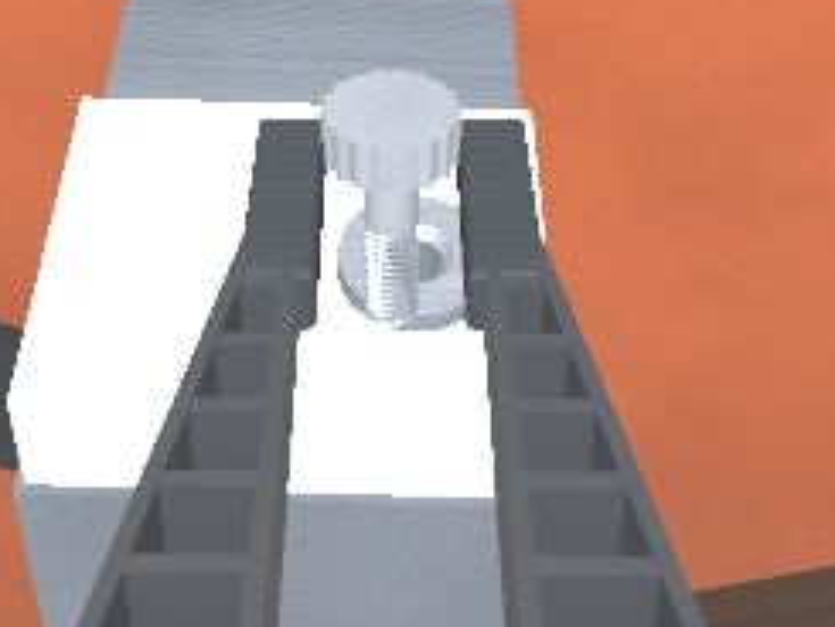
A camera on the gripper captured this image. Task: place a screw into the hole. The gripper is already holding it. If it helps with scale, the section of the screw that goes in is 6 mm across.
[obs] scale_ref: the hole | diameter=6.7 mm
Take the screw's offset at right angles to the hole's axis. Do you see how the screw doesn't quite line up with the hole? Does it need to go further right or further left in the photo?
It needs to go further right.
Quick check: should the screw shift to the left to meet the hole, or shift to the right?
It should shift to the right.
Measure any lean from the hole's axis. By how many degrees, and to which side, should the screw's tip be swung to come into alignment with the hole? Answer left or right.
3 degrees, left
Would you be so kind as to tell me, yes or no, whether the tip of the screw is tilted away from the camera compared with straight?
No
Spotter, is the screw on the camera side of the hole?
Yes
